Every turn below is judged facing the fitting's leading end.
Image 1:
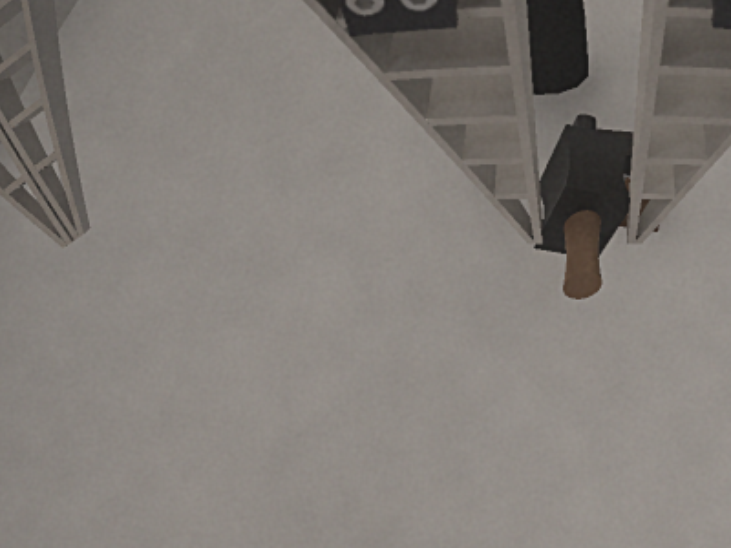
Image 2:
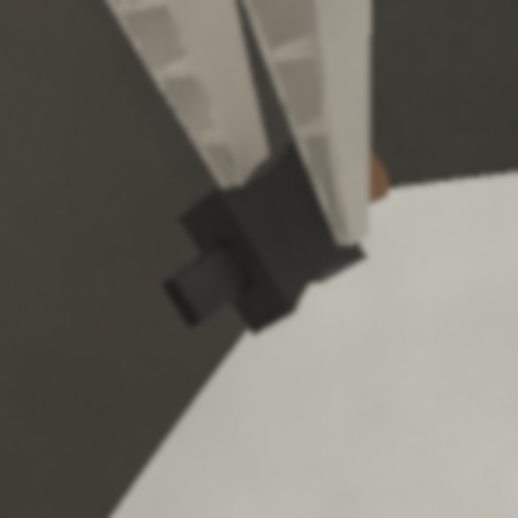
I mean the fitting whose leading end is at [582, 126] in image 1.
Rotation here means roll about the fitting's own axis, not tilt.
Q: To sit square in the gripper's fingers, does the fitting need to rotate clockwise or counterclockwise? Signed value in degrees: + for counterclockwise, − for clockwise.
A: -19

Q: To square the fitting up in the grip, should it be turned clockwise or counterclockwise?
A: clockwise
